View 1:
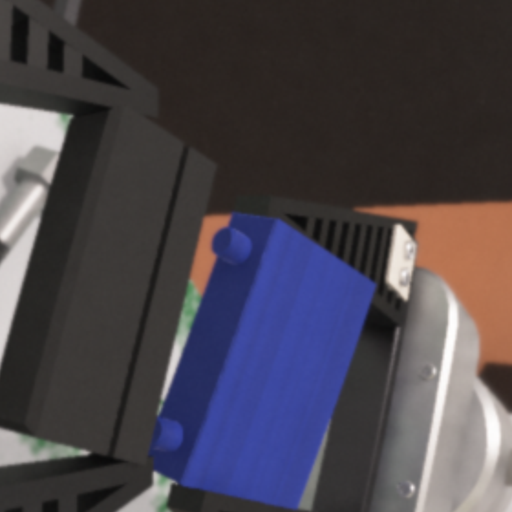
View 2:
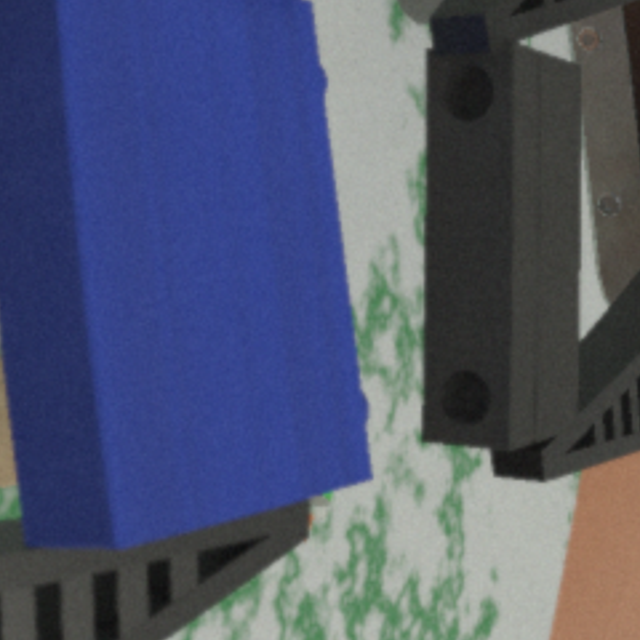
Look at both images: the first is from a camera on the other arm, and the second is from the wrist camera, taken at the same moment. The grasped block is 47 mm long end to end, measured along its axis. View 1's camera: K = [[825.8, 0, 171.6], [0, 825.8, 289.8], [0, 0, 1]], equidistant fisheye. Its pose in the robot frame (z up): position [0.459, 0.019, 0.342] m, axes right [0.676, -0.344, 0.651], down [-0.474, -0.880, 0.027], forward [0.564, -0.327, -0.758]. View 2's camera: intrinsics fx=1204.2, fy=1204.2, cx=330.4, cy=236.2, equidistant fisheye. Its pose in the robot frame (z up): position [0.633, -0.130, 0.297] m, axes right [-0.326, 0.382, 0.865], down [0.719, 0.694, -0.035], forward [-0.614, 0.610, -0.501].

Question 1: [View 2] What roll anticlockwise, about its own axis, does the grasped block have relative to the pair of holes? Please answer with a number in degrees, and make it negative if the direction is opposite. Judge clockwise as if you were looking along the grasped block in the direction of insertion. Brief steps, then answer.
Across its leading end, its midline runs from (306, 61) to (353, 433)
Matched to the pair of holes, that would run from (331, 56) to (327, 433)
So it's rolled about 9° anticlockwise
So: +9

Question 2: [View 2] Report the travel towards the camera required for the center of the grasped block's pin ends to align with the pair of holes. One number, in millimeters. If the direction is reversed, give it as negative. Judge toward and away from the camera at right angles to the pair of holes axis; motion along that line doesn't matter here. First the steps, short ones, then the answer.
View 2: leading end at (329, 244), pair of holes at (467, 245)
View 1: leading end at (187, 335), pair of holes at (155, 308)
Let g be the gap along the axis, d the offset away from view 2's camera, and s the offset downward in view 2
s ≈ 0.1 mm
In view 2 it looks 16.5 mm out along the axis: 0.47 g + 0.88 d = 16.5
In view 1 it looks 7.7 mm out along the axis: 0.74 g - 0.65 d - 0.17 s = 7.7
Solving: g = 18.3 mm, d = 9.0 mm
So: +9.0

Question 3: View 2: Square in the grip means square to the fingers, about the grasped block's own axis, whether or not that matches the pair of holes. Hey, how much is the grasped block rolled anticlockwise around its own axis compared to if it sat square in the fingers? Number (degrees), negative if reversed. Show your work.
Across its leading end, its midline runs from (306, 61) to (353, 433)
Square in the fingers, that would run from (331, 56) to (327, 433)
So it's rolled about 9° anticlockwise
So: +9
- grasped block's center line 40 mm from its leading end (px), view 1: (301, 383)
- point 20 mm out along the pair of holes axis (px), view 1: (228, 340)
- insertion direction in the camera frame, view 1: [-0.66, -0.32, -0.68]
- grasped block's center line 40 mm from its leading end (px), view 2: (87, 242)
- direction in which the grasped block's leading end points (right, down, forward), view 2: [0.56, 0.01, 0.83]
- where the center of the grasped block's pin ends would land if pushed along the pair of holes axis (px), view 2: (407, 245)
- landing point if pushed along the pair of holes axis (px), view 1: (119, 306)

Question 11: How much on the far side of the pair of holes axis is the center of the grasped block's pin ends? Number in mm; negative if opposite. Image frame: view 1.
+8.8

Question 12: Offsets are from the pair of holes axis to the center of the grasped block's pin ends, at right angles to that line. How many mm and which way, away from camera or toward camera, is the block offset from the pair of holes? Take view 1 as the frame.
8.8 mm away from the camera.
